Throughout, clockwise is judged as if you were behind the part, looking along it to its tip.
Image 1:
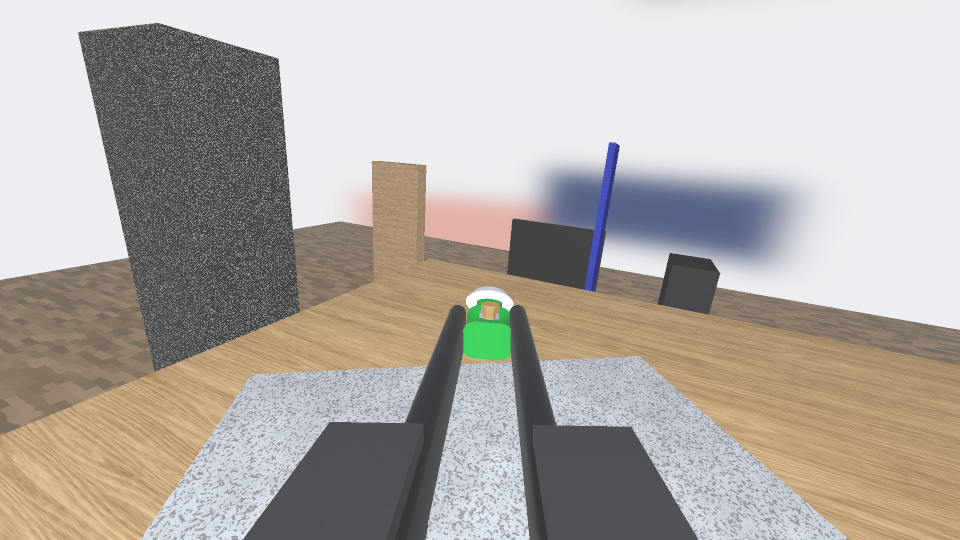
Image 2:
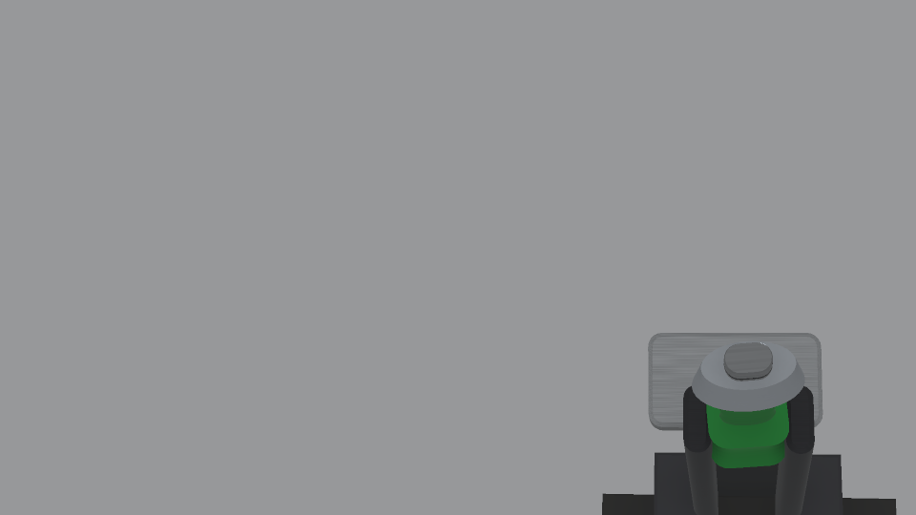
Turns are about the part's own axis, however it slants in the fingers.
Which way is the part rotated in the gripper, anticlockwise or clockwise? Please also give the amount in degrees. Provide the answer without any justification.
5 deg clockwise

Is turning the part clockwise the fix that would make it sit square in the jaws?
No
